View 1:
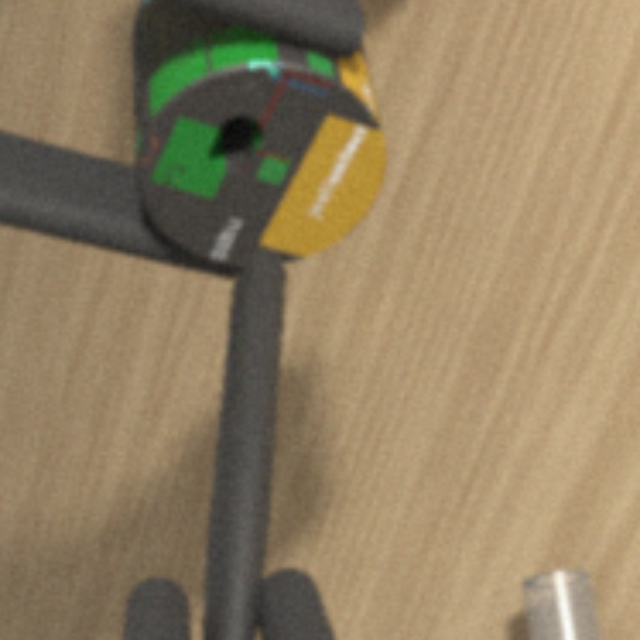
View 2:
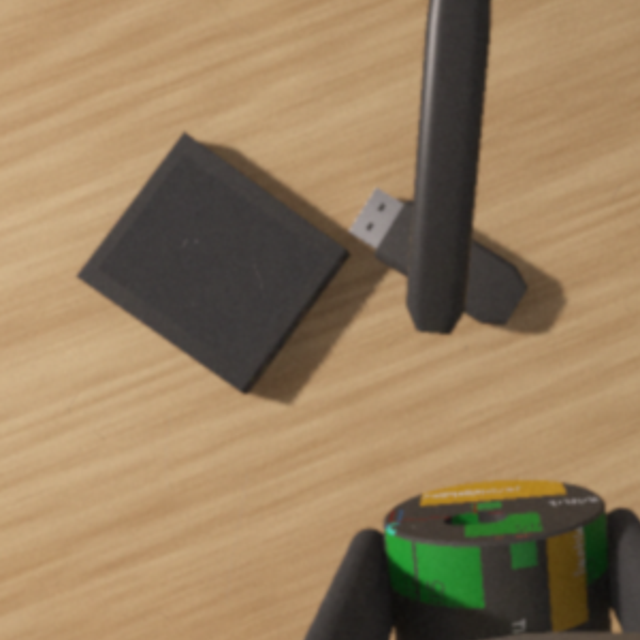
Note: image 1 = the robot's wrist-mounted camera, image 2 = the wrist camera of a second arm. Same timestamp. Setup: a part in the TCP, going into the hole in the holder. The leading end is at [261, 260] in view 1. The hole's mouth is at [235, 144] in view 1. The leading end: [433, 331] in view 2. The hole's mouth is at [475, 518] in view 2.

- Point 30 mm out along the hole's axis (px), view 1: [249, 272]
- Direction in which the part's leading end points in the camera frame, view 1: [0.05, -0.82, 0.56]
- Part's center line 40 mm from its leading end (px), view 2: [454, 72]
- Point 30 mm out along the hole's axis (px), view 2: [461, 344]
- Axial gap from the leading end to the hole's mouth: 32 mm
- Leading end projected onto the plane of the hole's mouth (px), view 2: [450, 521]
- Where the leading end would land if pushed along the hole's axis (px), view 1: [245, 122]
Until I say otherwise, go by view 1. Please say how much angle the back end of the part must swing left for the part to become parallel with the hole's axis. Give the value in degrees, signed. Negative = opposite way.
-9
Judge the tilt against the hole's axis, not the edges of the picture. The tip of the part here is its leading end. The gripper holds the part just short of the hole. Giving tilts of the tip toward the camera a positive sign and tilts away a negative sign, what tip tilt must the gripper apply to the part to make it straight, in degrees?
-6°
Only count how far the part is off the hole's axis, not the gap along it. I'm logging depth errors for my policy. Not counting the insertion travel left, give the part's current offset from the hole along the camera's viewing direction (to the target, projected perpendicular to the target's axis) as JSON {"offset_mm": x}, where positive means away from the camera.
{"offset_mm": -4}
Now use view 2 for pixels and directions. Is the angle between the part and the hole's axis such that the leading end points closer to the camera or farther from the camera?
Farther
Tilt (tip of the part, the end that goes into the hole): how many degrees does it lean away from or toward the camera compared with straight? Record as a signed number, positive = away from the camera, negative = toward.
5°
